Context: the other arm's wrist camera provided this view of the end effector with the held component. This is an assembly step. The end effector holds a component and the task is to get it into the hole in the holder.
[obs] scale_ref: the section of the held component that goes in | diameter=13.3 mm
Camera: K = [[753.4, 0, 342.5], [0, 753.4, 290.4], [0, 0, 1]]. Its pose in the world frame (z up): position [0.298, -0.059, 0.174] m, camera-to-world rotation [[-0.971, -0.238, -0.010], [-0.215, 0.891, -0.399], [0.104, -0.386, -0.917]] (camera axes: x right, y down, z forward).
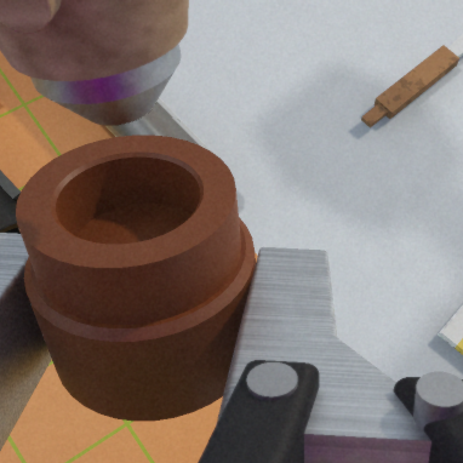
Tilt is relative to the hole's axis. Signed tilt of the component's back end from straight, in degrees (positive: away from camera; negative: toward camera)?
+2°

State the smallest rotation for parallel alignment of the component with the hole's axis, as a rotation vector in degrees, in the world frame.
[1, -5, -2]

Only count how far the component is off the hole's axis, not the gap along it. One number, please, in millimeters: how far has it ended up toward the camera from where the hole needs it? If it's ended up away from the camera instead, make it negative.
+2.1 mm

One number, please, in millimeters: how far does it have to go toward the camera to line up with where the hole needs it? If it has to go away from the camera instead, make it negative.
-2.1 mm

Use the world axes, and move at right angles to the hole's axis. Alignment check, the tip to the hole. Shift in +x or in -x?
+x

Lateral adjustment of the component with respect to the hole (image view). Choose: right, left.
Left

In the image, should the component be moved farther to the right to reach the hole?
No

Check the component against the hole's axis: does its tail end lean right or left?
left

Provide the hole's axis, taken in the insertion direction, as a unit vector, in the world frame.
[-0.15, 0.35, -0.92]

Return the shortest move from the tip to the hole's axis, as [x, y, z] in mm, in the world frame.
[1.9, -1.2, -0.8]
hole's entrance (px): [128, 194]
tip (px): [120, 106]
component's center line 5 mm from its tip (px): [105, 57]
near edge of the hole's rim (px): [137, 239]
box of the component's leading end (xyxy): [86, 89, 154, 125]
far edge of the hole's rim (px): [120, 155]
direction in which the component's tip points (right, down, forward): [0.07, 0.71, 0.70]
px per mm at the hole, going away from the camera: 5.6
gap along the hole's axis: 11.8 mm
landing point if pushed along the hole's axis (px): [140, 205]
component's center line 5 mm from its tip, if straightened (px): [110, 57]
